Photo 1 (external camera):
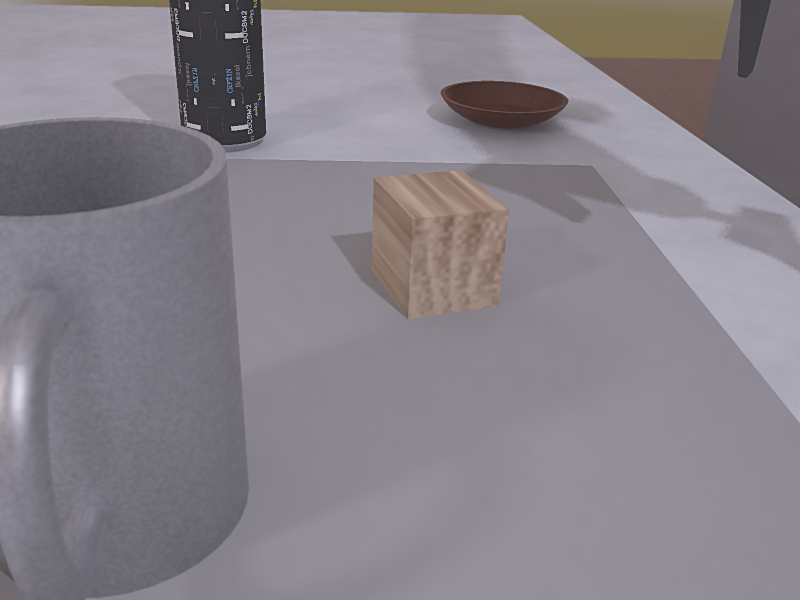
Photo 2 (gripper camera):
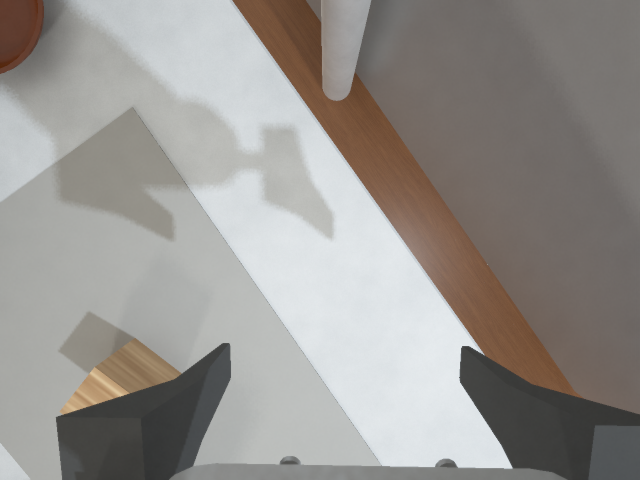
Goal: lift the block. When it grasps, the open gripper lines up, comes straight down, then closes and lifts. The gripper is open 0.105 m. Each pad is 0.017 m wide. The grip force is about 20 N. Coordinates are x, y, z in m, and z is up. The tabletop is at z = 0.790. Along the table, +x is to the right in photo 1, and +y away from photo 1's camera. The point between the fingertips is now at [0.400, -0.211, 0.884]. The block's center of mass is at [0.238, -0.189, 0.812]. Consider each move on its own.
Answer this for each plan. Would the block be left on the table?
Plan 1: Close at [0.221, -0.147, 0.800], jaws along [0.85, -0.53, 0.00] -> Yes.
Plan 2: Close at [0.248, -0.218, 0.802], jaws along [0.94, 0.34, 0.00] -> No.
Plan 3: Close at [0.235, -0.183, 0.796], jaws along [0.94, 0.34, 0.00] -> No.
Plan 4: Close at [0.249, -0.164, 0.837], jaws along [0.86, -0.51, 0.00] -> Yes.
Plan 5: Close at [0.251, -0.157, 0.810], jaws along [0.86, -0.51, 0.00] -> Yes.
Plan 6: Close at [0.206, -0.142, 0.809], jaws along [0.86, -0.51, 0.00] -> Yes.
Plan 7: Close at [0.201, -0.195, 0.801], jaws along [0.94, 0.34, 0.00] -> Yes.
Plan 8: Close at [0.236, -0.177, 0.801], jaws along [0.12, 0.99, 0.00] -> No.
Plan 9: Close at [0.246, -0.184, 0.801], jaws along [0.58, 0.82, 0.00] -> No.
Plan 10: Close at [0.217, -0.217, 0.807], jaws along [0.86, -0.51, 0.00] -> Yes.
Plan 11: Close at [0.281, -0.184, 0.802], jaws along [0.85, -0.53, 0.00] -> Yes.
